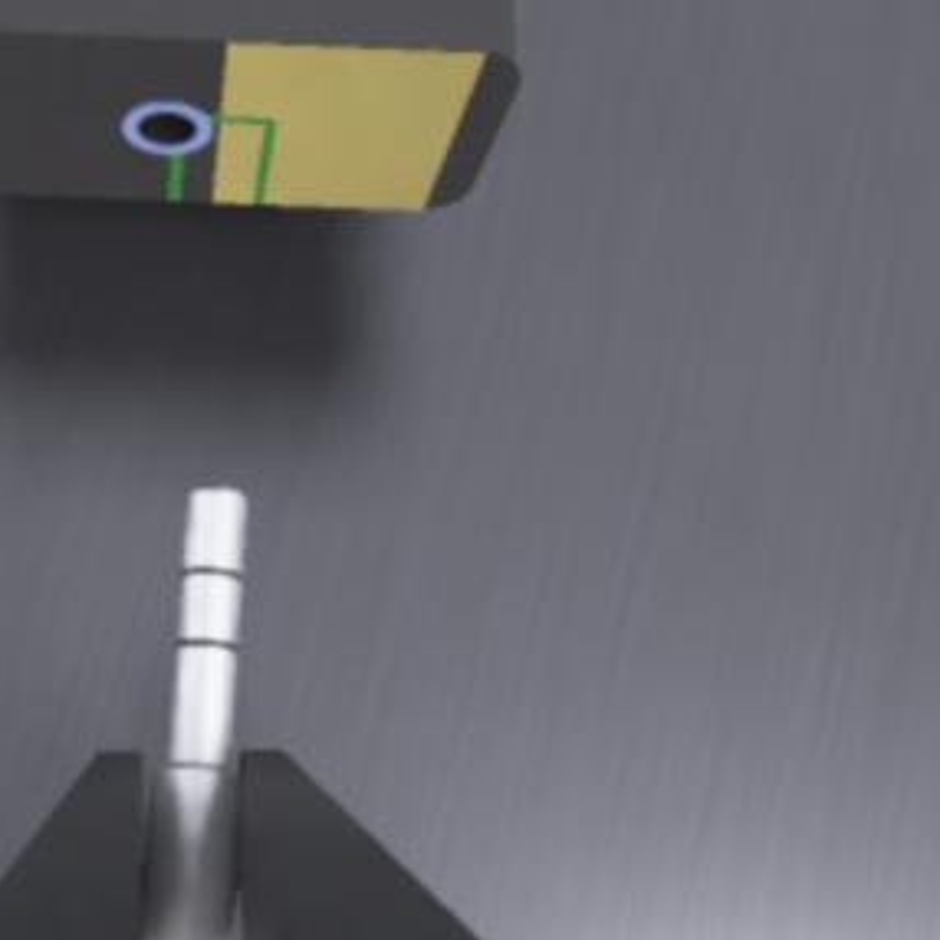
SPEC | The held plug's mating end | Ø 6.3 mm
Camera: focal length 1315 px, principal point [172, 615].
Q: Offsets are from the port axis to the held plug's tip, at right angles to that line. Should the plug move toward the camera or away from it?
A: toward

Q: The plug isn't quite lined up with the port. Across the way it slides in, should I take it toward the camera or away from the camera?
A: toward

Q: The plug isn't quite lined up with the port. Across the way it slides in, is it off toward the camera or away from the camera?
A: away

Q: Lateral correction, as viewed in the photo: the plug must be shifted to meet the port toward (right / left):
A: Left

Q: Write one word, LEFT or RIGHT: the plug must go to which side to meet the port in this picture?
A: LEFT

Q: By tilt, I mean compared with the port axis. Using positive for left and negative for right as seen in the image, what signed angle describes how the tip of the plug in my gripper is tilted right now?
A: -3°

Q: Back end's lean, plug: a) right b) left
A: b

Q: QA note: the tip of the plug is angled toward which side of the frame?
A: Right
